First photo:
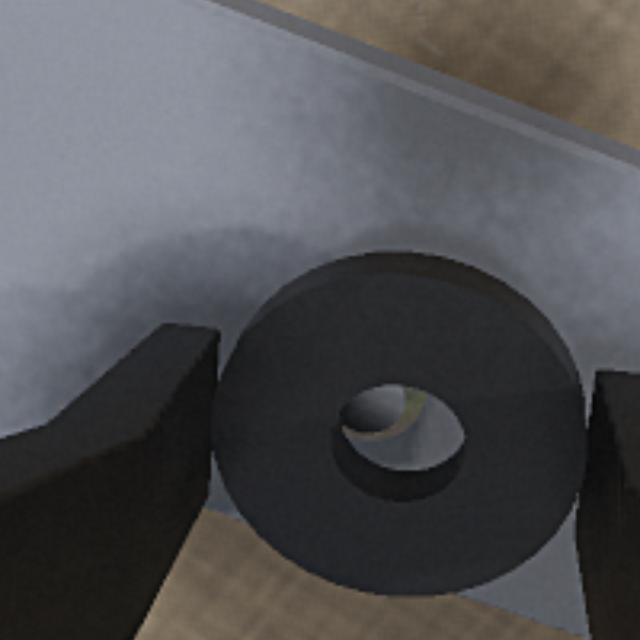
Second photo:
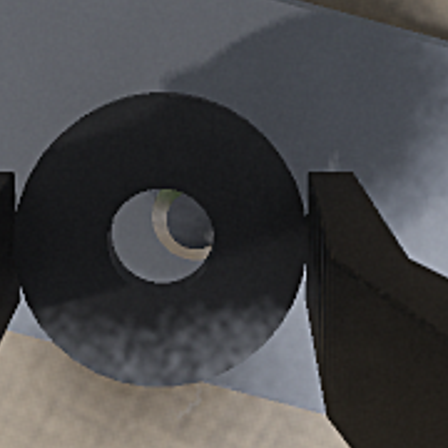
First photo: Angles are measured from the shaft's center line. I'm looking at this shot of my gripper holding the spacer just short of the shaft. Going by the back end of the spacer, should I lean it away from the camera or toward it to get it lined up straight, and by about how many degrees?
Toward the camera, 3.0°
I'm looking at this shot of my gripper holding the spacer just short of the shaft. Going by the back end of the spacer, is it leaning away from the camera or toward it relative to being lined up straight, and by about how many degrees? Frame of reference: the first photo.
Away from the camera, 3.0°
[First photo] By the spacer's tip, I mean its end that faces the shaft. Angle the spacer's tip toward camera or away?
away
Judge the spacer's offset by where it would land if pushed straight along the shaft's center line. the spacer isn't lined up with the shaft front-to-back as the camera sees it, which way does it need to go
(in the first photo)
back, away from the camera
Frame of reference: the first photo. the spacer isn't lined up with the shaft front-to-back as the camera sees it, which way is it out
forward, toward the camera
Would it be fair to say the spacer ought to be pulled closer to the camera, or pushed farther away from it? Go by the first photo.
pushed
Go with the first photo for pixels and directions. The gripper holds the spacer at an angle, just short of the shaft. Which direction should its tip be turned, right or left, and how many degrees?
Left, 1.8 degrees
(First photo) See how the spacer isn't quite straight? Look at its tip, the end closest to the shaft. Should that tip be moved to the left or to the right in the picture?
Left
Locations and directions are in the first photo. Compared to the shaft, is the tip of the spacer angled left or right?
Right.
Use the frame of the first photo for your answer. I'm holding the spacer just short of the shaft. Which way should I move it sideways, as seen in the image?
Left.
